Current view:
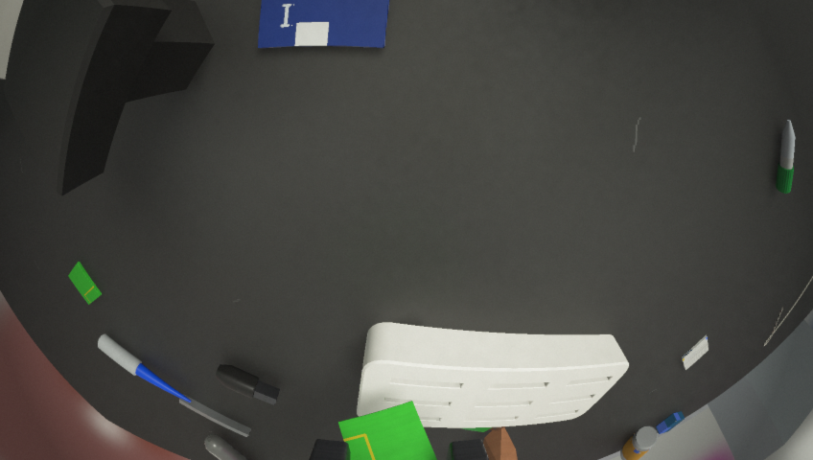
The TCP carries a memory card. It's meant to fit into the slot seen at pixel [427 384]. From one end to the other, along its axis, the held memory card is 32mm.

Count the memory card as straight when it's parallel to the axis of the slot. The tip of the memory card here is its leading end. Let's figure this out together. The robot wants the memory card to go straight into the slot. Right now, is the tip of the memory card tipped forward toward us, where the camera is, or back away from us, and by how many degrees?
Forward toward us, 18.1 degrees.
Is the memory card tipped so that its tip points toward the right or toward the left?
Its tip points toward the left.
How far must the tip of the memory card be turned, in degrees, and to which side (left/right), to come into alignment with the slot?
21.0 degrees, right
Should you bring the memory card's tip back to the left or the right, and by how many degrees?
The right, 21.0°
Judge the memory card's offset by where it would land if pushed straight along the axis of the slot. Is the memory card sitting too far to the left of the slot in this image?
Yes
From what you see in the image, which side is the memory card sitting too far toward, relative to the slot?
The left
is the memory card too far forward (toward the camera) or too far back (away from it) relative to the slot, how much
too far forward, 3.5 mm
